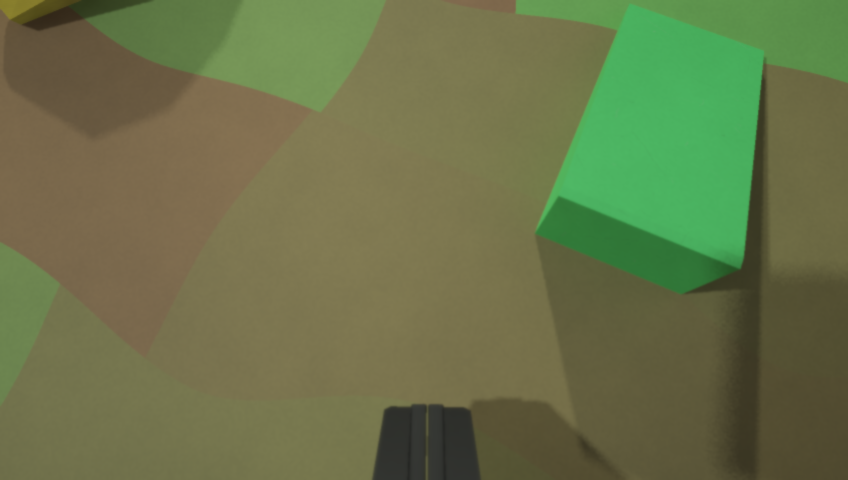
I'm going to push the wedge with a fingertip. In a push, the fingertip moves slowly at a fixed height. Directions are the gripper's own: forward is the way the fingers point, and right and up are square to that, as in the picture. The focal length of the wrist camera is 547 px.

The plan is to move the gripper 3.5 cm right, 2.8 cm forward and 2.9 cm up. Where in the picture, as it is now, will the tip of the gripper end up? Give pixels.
(627, 189)

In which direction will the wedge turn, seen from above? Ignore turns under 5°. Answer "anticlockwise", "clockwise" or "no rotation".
no rotation

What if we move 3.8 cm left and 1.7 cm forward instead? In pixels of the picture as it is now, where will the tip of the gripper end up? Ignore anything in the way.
(222, 353)

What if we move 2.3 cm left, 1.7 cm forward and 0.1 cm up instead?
(304, 349)
